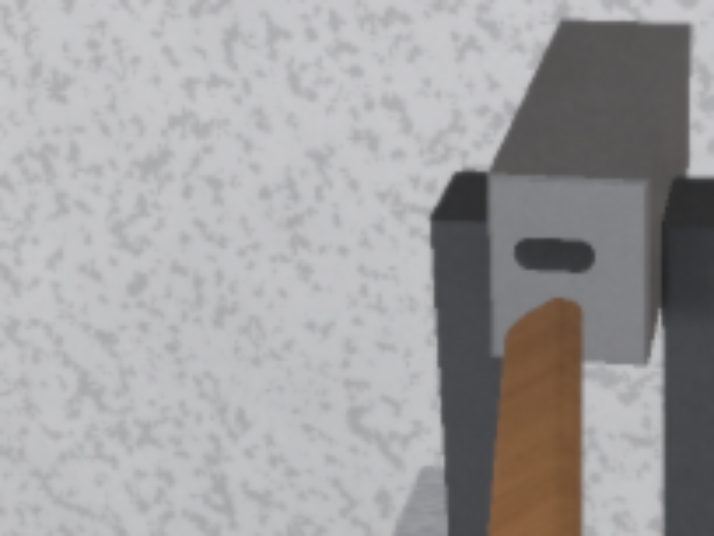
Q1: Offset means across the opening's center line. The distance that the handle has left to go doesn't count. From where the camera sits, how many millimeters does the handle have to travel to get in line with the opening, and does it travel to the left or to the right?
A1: 1 mm, to the left
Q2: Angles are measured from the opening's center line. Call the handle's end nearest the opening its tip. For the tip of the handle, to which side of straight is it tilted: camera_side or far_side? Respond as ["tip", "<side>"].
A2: ["tip", "far_side"]
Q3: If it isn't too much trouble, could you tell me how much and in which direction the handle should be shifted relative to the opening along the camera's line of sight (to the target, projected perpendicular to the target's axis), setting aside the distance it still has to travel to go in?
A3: 6 mm away from the camera
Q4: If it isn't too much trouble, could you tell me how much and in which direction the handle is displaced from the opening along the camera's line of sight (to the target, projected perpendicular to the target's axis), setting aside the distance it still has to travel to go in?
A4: 6 mm toward the camera
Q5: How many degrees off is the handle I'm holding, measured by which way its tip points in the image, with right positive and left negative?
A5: -7°
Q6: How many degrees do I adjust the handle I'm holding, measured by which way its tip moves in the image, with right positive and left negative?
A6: 7°
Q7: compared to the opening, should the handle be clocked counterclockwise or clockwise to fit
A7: clockwise
